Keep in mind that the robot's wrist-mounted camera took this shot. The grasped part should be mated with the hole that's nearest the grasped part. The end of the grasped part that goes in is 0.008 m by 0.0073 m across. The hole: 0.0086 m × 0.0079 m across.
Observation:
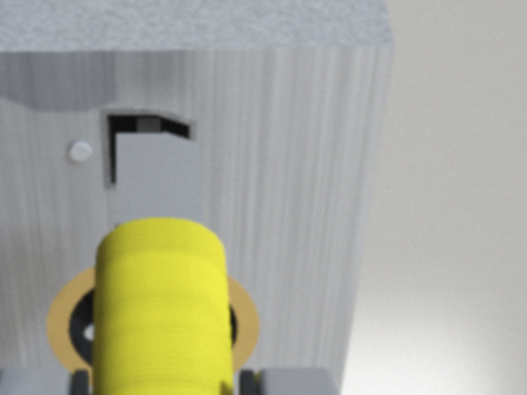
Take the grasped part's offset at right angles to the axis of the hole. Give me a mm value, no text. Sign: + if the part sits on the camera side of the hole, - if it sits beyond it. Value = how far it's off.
4.5
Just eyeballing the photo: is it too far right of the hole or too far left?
It's too far right.
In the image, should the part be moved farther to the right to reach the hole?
No
